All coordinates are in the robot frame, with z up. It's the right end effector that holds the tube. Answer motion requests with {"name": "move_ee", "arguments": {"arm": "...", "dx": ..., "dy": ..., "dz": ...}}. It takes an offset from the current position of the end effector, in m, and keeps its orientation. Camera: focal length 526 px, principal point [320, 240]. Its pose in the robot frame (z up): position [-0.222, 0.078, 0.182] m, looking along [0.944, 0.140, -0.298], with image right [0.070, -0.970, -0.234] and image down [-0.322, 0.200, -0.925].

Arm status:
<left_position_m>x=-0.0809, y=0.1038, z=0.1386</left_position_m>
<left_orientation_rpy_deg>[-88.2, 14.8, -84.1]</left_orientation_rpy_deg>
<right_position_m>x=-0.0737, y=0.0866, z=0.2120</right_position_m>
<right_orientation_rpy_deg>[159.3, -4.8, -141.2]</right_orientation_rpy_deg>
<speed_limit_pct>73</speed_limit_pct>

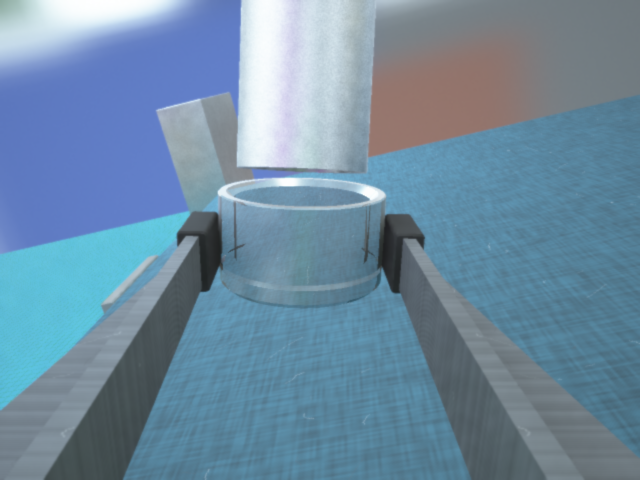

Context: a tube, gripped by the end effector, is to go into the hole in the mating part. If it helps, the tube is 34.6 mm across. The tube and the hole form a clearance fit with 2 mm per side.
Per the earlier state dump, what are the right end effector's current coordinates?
x=-0.0737, y=0.0866, z=0.2120
